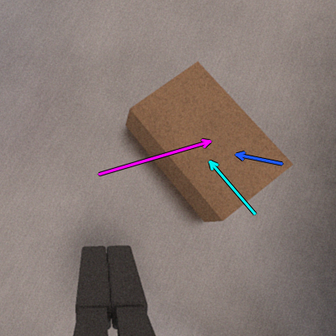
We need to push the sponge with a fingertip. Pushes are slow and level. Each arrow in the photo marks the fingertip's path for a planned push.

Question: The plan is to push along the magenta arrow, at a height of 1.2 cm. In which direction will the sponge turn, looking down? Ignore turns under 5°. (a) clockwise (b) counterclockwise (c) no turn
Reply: c
